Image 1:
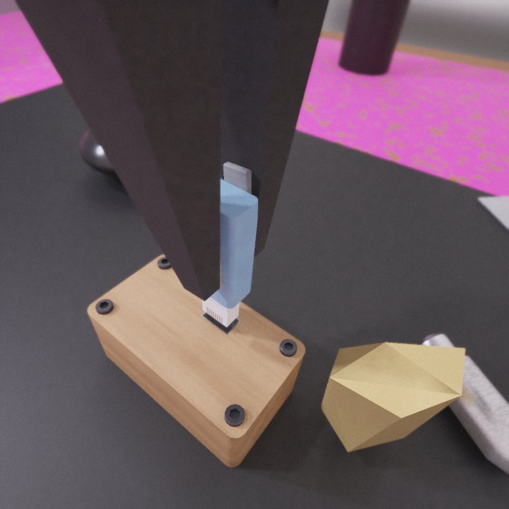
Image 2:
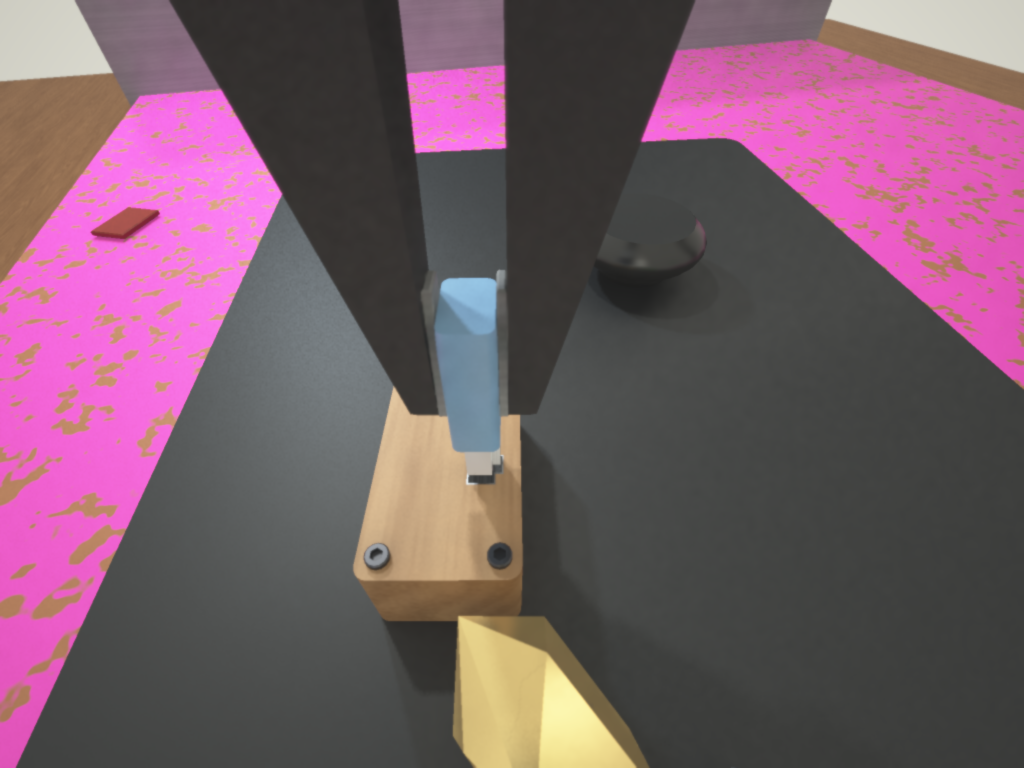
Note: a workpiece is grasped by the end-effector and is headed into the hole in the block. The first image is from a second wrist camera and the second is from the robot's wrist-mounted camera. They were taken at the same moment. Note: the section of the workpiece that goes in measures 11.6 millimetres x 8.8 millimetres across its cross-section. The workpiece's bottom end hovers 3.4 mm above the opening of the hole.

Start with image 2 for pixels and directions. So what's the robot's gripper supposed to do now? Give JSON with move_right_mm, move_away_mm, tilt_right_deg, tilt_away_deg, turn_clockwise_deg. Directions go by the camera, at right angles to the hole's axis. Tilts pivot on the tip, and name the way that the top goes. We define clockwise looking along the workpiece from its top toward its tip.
{"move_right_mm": 0.1, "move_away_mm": -0.1, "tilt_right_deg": 0, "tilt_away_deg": 0, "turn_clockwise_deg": 0}
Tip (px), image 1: (220, 313)
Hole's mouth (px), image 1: (220, 318)
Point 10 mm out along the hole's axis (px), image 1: (221, 302)
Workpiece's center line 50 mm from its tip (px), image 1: (221, 202)
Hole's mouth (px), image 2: (481, 464)
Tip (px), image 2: (480, 457)
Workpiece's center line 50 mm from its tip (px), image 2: (467, 314)
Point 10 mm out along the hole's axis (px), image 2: (479, 443)
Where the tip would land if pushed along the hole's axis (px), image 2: (481, 464)
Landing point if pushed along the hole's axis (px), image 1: (220, 318)
